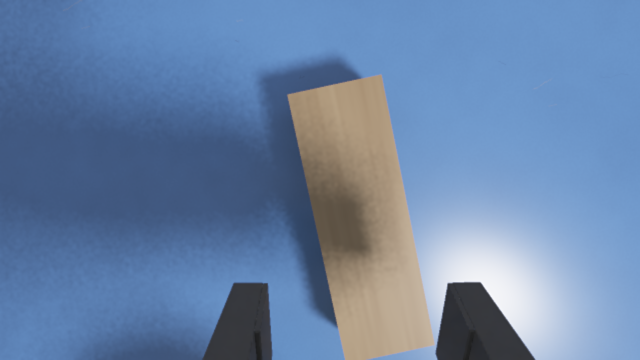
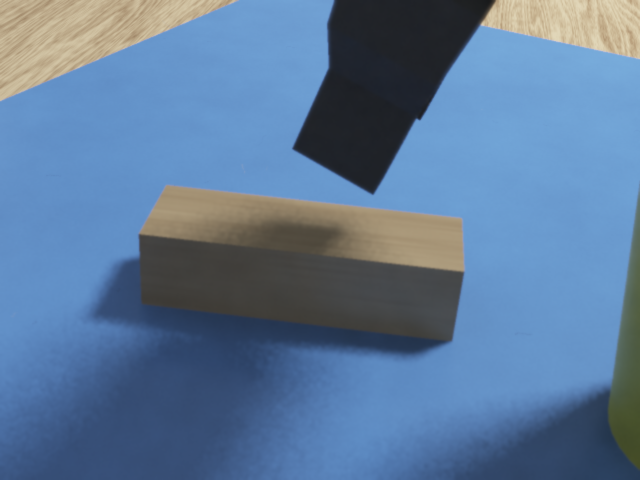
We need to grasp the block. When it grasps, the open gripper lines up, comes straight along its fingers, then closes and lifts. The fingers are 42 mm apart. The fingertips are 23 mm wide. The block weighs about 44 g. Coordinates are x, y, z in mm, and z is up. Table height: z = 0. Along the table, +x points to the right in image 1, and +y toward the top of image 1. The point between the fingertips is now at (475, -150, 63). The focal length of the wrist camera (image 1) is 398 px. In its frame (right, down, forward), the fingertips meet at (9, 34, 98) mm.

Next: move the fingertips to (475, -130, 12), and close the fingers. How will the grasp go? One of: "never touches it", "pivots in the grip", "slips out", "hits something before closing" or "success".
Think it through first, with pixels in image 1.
Open fingertips: (284, 209) and (397, 209)
Their height above the table: 12 mm
Way in: a finger hits the block at (418, 264).
Answer: hits something before closing
